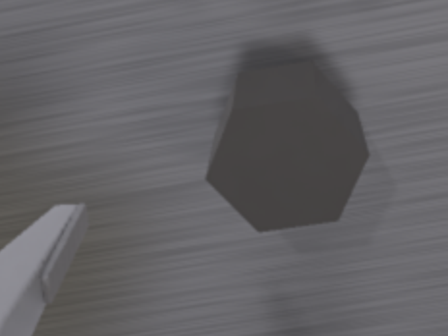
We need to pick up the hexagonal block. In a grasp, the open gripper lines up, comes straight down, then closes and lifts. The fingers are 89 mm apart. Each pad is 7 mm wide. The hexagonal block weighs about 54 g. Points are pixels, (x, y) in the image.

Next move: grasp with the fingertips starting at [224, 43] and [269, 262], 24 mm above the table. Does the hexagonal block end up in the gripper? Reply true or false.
true
